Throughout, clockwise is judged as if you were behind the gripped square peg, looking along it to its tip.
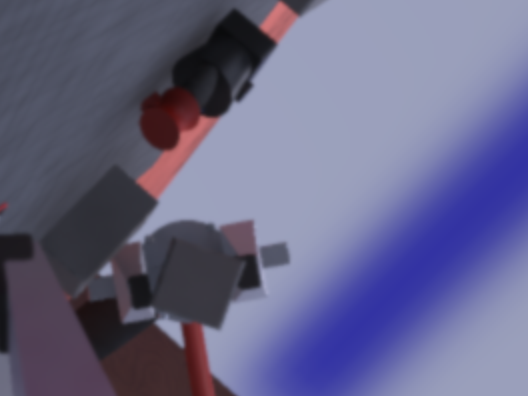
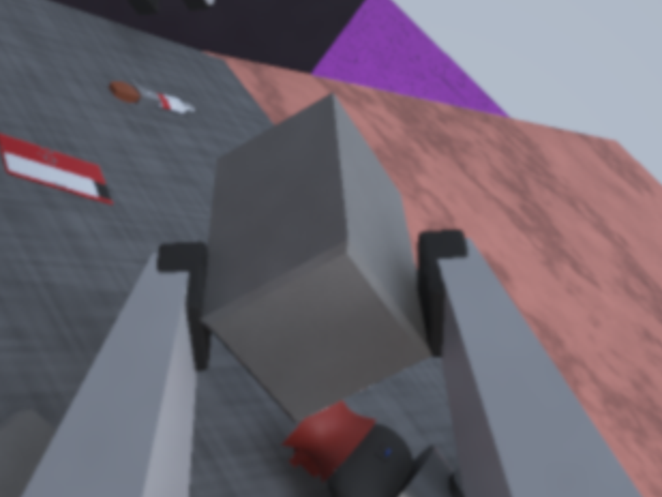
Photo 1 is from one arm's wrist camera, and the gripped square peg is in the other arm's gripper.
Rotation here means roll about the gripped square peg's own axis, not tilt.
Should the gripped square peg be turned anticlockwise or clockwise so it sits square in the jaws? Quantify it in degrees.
30° clockwise
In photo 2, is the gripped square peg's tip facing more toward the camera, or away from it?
Away
